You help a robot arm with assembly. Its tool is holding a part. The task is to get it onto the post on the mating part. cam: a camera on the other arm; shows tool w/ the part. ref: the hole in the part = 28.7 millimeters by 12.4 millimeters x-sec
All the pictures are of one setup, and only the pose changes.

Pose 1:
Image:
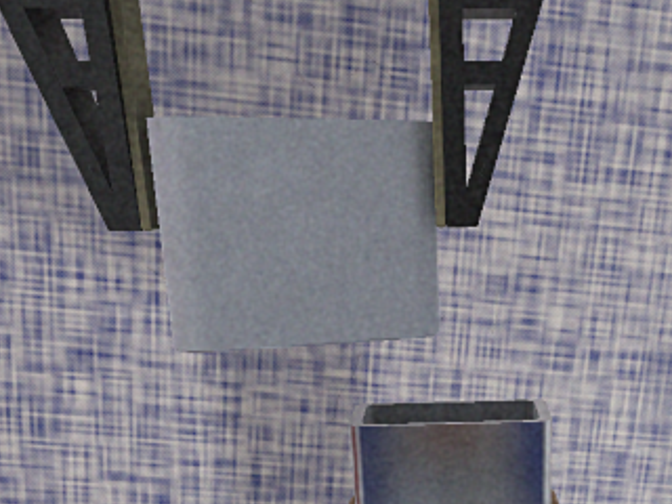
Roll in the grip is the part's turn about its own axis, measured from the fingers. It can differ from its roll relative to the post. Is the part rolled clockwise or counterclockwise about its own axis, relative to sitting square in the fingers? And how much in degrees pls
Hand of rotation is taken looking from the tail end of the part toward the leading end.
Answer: Counterclockwise, 17.1°
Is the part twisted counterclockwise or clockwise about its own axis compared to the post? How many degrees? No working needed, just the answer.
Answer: Counterclockwise, 16.0°
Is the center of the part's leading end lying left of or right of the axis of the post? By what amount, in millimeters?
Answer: Left, 18 mm

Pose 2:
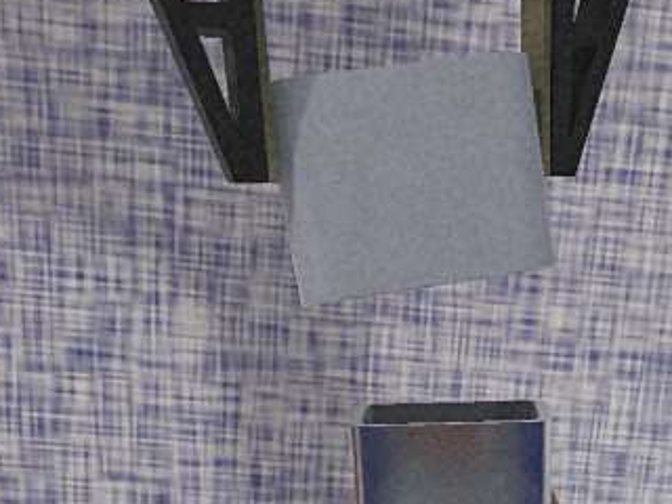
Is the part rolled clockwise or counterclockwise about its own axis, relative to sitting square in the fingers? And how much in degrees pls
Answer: Clockwise, 15.7°
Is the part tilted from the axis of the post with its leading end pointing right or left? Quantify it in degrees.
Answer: Right, 7.6°
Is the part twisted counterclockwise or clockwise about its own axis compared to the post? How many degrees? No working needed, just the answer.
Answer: Counterclockwise, 5.4°
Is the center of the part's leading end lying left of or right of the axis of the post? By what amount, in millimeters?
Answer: Left, 2 mm
